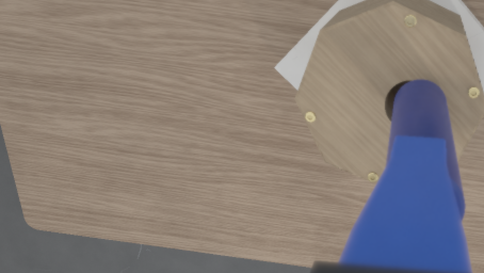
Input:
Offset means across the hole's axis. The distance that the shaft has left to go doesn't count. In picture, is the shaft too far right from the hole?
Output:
Yes
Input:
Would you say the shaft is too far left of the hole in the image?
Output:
No
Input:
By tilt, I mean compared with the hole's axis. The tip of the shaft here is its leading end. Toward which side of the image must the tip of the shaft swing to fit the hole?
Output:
Right
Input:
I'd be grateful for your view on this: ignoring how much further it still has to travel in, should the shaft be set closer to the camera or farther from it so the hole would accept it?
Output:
farther
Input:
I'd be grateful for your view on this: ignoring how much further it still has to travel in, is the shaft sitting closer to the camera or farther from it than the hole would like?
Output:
closer
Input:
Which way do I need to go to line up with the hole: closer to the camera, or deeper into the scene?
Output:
Deeper into the scene.
